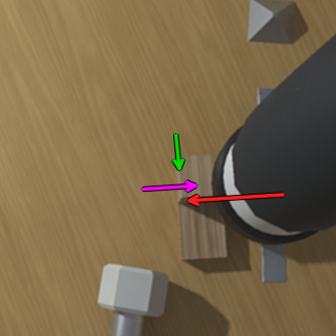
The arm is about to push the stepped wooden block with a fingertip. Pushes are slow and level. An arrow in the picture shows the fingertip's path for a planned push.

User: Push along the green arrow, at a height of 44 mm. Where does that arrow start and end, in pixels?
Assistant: From (175, 135) to (179, 168)

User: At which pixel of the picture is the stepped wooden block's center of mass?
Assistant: (200, 192)

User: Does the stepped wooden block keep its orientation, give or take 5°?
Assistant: No
